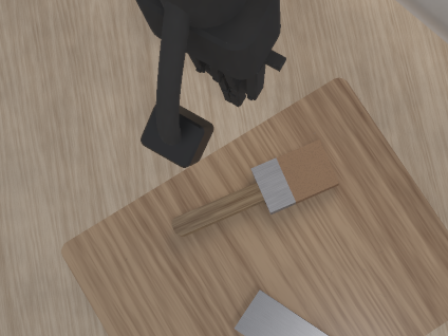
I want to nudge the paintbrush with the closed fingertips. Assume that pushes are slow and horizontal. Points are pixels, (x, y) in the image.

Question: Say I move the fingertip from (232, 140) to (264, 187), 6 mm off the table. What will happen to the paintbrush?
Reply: It slides along with almost no turn.
